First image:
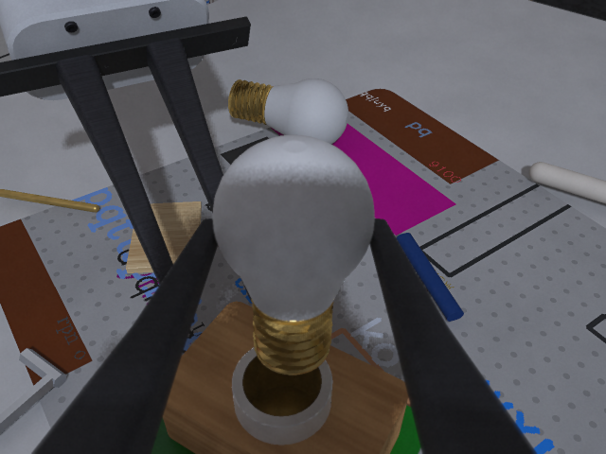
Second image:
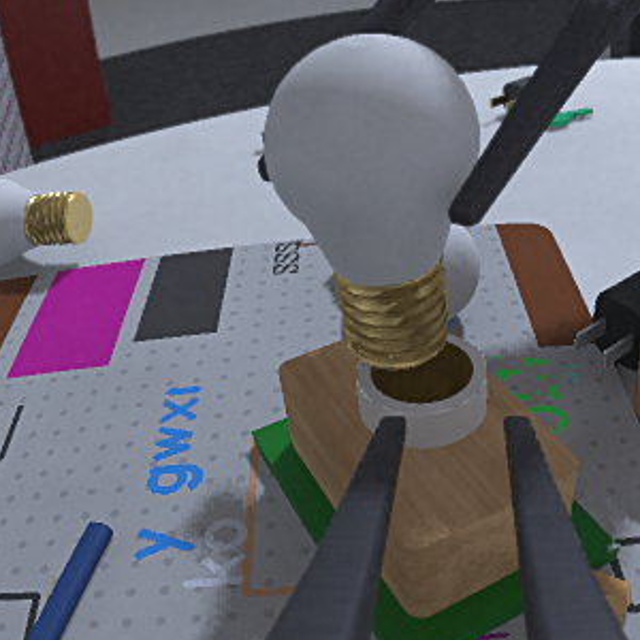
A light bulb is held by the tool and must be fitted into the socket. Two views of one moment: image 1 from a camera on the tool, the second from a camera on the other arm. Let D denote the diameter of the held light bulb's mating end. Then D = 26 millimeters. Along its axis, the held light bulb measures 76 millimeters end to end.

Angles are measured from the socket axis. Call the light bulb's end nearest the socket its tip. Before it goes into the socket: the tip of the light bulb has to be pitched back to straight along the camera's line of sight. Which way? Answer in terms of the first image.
Away from the lens
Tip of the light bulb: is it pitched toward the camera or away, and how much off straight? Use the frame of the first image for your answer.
Toward, 5°
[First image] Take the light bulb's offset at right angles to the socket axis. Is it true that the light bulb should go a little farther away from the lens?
No
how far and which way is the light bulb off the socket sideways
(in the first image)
3.6 mm right
